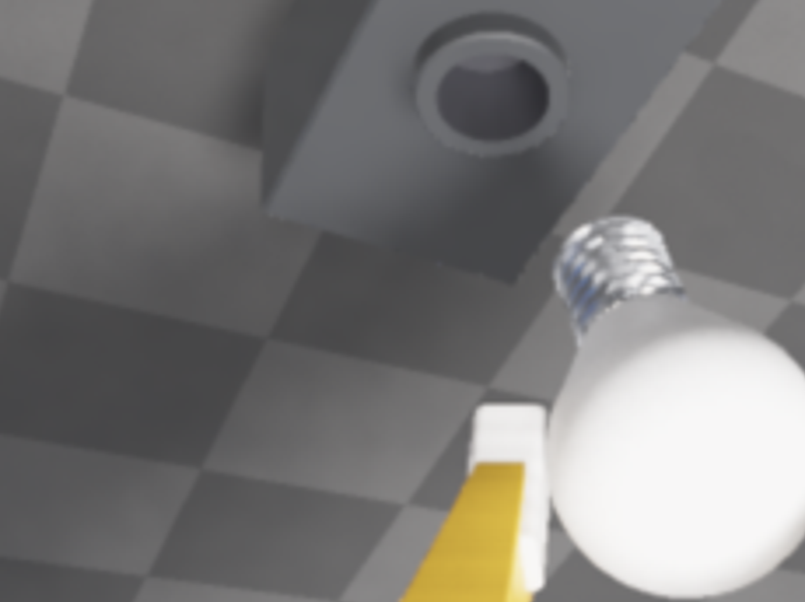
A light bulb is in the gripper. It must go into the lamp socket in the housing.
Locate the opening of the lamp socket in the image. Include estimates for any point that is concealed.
(493, 99)
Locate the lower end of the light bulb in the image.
(606, 256)
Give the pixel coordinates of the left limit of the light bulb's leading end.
(553, 270)
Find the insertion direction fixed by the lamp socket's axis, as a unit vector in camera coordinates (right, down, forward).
[-0.15, -0.80, 0.58]
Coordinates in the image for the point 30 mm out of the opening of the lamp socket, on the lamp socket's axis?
(514, 305)
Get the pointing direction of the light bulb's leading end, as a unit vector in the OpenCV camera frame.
[-0.31, -0.74, 0.60]
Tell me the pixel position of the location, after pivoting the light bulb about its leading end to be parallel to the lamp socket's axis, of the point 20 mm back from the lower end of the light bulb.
(630, 410)
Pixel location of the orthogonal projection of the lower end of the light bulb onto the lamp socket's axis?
(508, 242)
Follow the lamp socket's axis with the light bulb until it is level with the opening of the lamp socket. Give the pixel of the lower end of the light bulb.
(584, 115)
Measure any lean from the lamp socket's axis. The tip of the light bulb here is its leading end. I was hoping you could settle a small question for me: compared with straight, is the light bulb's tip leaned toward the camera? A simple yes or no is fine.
No
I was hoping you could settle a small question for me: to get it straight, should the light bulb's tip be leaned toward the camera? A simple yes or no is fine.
Yes
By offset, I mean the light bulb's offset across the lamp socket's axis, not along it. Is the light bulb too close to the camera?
No.
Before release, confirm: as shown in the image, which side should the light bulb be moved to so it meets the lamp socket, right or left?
Left
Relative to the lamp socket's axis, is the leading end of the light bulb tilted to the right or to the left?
left
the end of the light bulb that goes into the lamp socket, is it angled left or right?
left
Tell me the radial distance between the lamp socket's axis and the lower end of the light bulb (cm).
1.1
